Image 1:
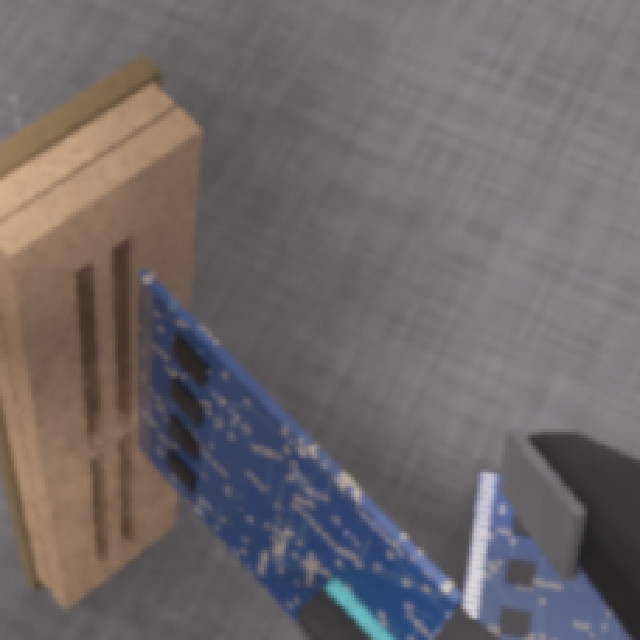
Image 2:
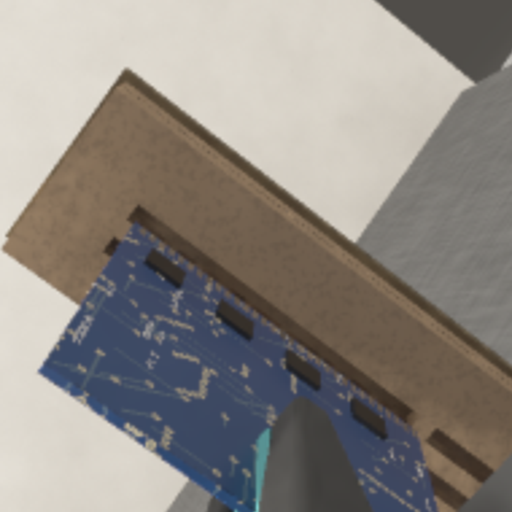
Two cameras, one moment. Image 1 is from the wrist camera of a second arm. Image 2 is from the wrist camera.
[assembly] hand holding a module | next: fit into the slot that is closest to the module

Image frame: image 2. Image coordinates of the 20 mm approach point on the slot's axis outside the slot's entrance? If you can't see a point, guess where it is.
(275, 358)
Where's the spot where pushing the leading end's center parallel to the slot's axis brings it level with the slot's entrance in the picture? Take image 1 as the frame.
(121, 348)
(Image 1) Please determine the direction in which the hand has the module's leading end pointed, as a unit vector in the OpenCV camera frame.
[-0.64, -0.70, 0.32]
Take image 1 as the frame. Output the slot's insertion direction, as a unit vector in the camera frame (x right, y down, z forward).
[-0.64, -0.70, 0.32]
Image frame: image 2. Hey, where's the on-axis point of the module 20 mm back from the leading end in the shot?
(275, 373)
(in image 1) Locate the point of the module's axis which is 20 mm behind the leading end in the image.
(214, 448)
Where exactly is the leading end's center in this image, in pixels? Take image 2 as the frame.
(277, 332)
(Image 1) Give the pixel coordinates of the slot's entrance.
(123, 346)
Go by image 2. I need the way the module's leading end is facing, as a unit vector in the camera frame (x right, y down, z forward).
[0.02, -0.31, 0.95]
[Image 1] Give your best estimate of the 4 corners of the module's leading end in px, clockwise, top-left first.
(137, 277), (145, 271), (143, 441), (137, 445)
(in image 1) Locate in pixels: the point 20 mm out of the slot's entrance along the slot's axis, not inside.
(195, 423)
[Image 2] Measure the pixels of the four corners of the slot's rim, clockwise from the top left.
(138, 203), (421, 415), (408, 429), (126, 219)
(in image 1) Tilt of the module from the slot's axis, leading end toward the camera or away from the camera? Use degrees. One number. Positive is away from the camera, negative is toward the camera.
0
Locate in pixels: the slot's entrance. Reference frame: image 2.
(277, 320)
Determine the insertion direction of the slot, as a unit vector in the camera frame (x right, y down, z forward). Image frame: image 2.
[0.02, -0.31, 0.95]
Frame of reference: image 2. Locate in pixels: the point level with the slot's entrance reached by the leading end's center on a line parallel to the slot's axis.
(278, 323)
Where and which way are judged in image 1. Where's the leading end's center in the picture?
(140, 369)
